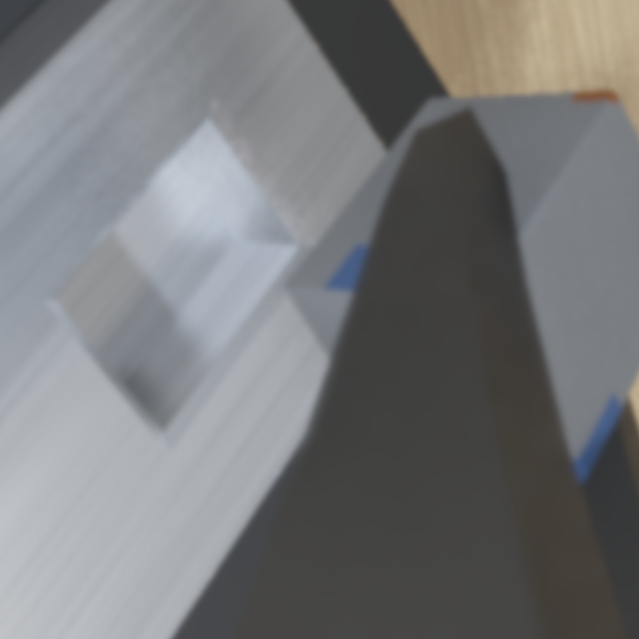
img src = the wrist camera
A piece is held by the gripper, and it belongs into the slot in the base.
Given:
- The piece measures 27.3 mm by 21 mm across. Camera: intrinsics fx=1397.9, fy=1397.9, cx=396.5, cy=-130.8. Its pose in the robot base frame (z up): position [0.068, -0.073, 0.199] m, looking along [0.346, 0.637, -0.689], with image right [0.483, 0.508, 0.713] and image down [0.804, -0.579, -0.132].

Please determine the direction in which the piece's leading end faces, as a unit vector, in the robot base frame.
[0.00, -0.03, -1.00]
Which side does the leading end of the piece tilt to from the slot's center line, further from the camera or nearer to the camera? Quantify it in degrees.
1° nearer
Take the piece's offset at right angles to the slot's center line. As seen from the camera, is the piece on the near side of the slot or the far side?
far
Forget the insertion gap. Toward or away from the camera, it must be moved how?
Toward the camera
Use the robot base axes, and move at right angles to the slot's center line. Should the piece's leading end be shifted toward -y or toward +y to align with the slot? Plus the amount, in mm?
3 mm -y
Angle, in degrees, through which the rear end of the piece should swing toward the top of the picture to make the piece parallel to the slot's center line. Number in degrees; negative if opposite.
-1
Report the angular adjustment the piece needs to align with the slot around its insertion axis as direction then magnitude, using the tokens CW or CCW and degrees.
CCW 3
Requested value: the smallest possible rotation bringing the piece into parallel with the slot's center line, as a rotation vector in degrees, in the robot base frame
[2, 0, 0]
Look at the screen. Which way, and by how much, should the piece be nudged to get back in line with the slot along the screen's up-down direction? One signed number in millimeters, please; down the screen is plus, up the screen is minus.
+3 mm
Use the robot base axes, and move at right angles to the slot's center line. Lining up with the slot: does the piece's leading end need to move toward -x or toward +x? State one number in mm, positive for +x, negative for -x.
0
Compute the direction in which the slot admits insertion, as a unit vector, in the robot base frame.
[0.00, 0.00, -1.00]
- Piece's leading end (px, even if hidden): (404, 265)
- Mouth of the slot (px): (193, 271)
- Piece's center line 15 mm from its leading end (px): (520, 272)
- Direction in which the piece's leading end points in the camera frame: [-0.73, 0.15, 0.67]
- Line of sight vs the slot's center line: 38°
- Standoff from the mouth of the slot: 32 mm
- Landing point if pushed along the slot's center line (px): (210, 248)
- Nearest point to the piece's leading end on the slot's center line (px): (388, 291)
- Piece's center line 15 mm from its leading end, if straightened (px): (518, 275)
